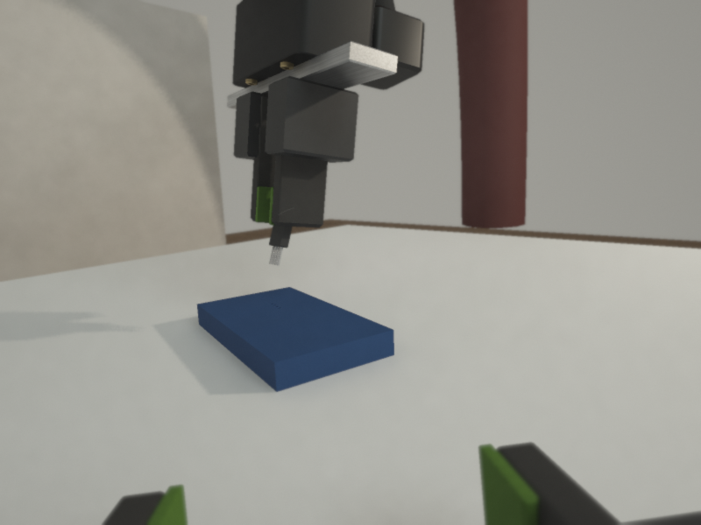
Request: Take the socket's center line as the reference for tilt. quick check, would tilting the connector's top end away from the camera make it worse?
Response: yes
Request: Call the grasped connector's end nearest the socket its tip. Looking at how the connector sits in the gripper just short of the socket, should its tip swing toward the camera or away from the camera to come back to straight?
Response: Its tip should swing 11° away from the camera.
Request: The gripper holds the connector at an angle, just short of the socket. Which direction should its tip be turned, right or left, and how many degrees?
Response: Right, 16 degrees
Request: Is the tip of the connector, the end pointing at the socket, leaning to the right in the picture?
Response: No
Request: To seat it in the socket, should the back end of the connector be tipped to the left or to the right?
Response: left
